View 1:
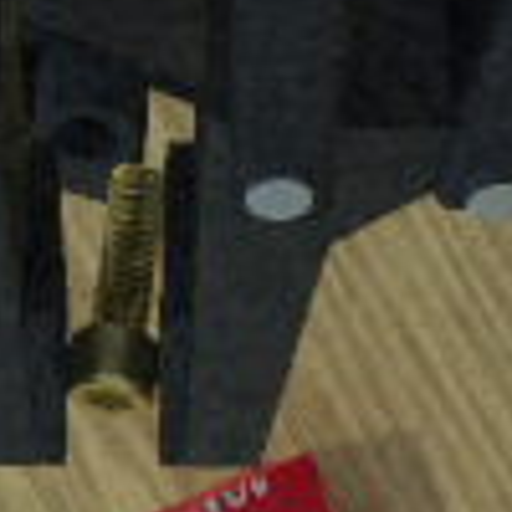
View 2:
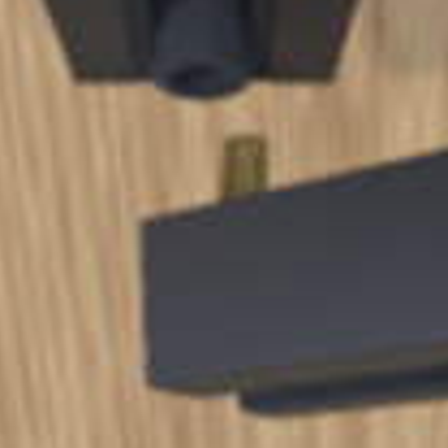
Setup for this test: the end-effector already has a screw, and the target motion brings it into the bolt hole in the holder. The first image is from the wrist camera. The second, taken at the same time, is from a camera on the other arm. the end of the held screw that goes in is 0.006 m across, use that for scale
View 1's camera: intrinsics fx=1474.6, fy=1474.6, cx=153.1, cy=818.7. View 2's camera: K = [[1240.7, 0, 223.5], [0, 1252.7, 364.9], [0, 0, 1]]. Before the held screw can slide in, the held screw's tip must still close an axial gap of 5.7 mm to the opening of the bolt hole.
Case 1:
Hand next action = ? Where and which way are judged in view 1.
Swing the screw's tail end 4 degrees right and 2 degrees toward the camera, pivoting on its tip. Move the screw 6 mm left and 3 mm away from the camera. Then guide it straight in.
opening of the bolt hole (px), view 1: [85, 139]
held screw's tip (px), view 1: [140, 178]
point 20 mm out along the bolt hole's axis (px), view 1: [72, 315]
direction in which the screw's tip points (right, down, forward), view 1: [0.13, -0.98, 0.14]
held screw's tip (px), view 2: [244, 143]
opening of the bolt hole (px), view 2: [202, 80]
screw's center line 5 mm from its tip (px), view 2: [242, 184]
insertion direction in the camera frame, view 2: [0.00, -0.97, 0.22]
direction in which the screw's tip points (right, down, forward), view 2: [0.06, -0.96, 0.27]
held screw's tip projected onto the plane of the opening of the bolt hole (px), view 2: [244, 97]
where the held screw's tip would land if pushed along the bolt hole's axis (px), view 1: [143, 129]
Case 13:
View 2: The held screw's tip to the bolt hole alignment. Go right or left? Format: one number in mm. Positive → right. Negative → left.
-5
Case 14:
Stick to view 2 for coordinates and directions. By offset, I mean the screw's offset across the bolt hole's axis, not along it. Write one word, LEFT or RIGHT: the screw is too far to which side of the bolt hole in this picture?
RIGHT
